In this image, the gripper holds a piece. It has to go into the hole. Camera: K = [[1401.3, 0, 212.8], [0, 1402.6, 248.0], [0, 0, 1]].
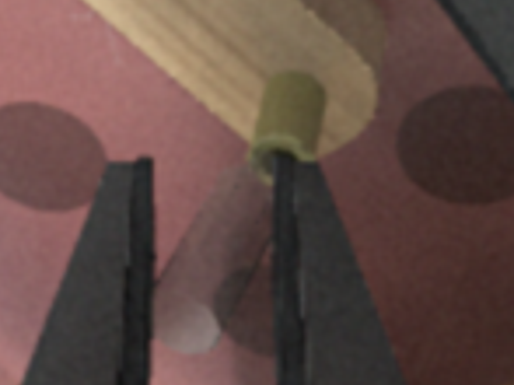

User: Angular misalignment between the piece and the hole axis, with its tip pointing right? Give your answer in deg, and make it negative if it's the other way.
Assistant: 11
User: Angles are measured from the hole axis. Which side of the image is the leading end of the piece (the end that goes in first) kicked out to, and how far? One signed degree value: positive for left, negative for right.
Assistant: -11°
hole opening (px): (280, 163)
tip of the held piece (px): (268, 164)
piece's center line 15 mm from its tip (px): (222, 248)
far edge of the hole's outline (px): (276, 179)
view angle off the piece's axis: 42°
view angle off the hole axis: 39°
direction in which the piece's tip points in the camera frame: [0.35, -0.63, 0.70]
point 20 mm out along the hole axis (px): (253, 284)
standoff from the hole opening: 0.5 mm
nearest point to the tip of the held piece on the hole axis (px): (279, 166)
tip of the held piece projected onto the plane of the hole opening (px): (269, 162)
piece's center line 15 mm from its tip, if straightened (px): (248, 253)
